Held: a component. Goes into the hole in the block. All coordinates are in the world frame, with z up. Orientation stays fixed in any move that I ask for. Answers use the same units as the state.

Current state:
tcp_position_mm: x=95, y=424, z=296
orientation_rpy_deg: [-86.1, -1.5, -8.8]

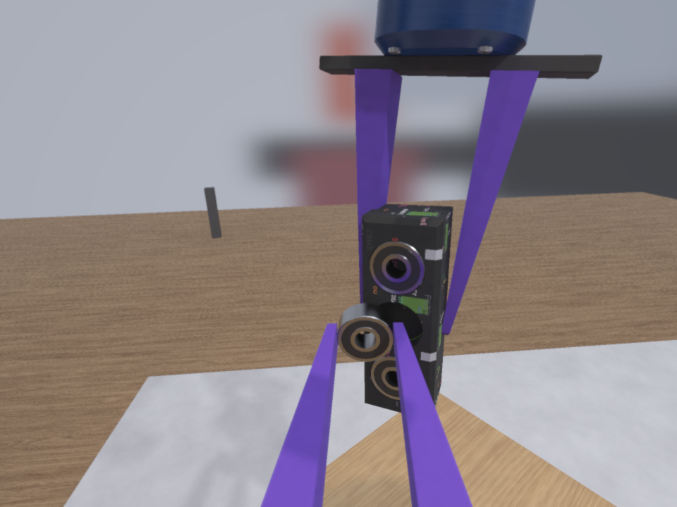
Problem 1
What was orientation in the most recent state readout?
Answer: [-86.1, -1.5, -8.8]
